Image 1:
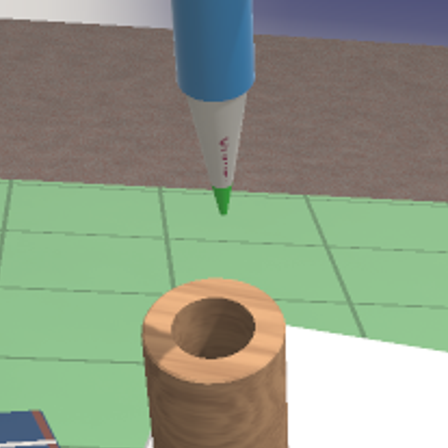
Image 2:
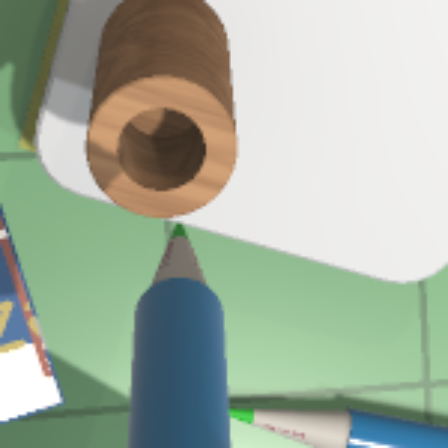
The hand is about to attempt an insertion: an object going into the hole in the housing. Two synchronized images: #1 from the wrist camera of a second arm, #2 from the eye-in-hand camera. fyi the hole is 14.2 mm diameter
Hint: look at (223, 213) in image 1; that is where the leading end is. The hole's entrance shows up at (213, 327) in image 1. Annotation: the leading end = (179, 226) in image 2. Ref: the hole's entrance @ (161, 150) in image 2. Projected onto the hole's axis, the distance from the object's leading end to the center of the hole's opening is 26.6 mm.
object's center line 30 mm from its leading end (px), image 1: (214, 61)
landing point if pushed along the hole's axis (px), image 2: (179, 154)
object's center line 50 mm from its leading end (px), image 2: (179, 412)
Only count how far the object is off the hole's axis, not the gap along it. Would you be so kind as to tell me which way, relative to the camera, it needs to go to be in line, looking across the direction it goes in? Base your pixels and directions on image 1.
Away from the camera
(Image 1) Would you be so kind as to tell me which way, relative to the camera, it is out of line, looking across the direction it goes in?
Toward the camera
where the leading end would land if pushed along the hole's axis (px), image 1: (230, 330)
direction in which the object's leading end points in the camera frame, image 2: [0.00, -0.51, 0.86]
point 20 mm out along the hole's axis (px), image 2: (160, 202)
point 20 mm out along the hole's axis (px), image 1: (207, 241)
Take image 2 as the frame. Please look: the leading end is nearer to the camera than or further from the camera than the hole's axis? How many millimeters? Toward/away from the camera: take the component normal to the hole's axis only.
further, 0.8 mm
